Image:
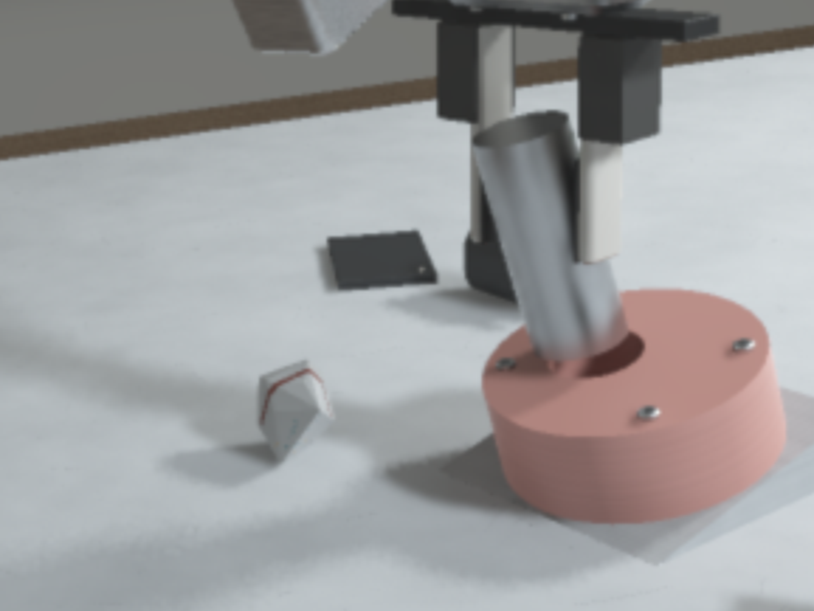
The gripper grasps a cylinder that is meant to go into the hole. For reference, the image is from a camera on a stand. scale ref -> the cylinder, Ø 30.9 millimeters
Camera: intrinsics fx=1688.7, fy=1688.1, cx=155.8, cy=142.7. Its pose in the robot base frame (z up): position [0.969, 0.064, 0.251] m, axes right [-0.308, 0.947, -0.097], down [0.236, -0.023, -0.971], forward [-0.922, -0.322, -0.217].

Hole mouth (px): (594, 352)
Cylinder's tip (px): (580, 338)
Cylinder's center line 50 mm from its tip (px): (539, 195)
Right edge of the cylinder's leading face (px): (628, 327)
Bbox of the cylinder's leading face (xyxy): [532, 317, 628, 361]
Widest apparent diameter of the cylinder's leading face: 99 px
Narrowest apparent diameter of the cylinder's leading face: 39 px
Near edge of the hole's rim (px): (600, 376)
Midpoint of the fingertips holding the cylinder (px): (543, 248)
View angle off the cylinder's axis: 67°
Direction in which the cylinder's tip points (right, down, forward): [0.31, 0.92, 0.22]
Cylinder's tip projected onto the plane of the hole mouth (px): (583, 353)
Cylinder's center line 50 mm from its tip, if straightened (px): (547, 199)

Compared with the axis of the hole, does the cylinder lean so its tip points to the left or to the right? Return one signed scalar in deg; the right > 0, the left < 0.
3

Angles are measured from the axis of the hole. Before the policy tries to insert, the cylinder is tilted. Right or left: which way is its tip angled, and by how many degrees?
Right, 3 degrees

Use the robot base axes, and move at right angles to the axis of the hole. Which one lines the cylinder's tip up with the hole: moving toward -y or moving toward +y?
+y

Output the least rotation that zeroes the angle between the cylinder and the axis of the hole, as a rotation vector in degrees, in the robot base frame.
[-3, 5, 1]

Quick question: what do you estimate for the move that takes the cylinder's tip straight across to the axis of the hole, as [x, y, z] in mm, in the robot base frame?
[0.3, 3.5, 0.5]

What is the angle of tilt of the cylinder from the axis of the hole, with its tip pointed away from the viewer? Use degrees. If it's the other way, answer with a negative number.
-6

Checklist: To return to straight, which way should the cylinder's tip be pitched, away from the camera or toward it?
The tip should be pitched 6° away from the camera.

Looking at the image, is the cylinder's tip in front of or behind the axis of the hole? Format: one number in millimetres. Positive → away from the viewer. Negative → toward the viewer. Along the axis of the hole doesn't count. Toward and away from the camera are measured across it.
1

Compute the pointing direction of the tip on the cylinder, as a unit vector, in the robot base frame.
[-0.08, 0.20, -0.98]
